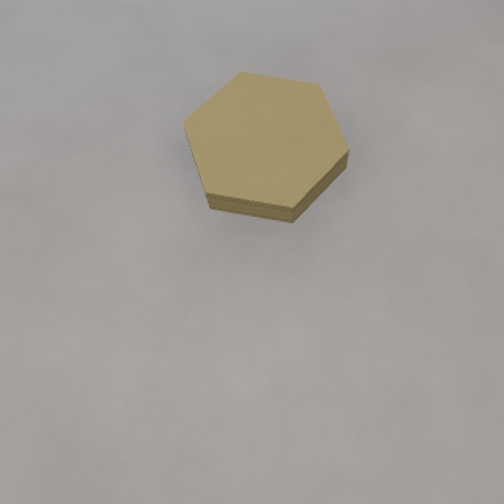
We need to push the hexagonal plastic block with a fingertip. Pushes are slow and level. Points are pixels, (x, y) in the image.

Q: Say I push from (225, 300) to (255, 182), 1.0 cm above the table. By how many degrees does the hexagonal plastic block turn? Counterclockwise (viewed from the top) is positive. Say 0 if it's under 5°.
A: 0
